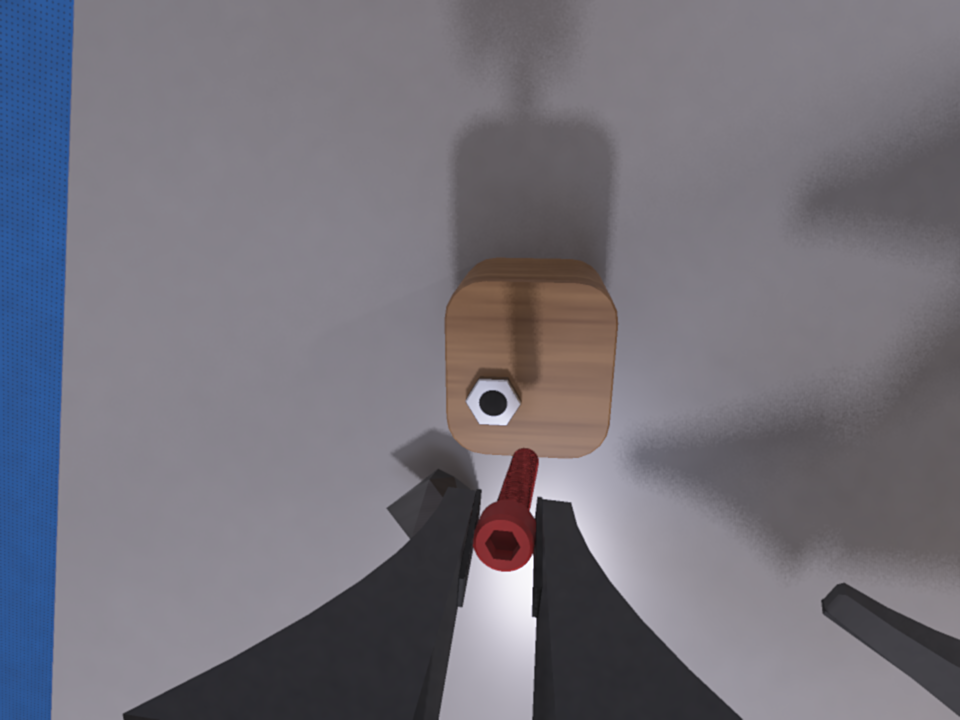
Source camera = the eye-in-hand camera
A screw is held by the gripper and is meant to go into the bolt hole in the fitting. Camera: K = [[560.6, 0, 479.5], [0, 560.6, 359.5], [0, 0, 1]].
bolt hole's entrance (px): (493, 403)
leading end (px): (525, 460)
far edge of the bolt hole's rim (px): (491, 416)
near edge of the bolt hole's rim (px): (494, 389)
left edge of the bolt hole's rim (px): (478, 401)
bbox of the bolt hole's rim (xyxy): [478, 389, 507, 416]
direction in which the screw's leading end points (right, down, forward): [0.17, -0.17, 0.97]
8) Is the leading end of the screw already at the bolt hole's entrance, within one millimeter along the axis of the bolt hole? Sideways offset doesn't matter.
no
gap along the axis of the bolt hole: 14 mm
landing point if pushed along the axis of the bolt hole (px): (526, 438)
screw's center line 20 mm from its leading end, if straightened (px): (523, 499)
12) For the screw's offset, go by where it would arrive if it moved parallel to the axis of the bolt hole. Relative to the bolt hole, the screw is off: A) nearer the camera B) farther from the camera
B
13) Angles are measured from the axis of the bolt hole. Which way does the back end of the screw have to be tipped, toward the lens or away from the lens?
Away from the lens
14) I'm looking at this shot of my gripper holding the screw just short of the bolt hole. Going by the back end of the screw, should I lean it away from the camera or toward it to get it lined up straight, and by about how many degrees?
Away from the camera, 8°
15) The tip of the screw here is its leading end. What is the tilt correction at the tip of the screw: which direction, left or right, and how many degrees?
Left, 5°
